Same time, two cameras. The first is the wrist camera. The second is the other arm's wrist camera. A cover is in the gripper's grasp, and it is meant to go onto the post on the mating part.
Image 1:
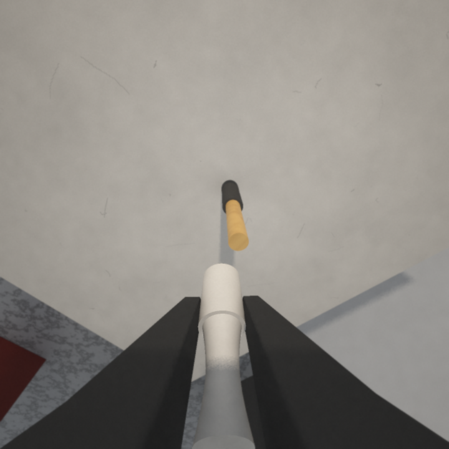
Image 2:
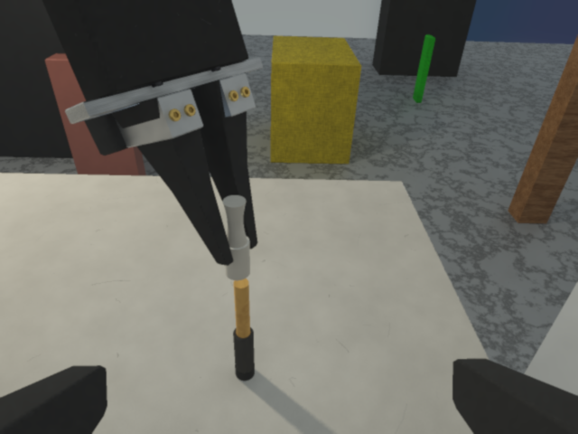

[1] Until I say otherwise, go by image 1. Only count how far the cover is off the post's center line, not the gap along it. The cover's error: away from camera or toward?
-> Away from the camera.

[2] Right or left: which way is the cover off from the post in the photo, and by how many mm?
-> Left, 8.4 mm
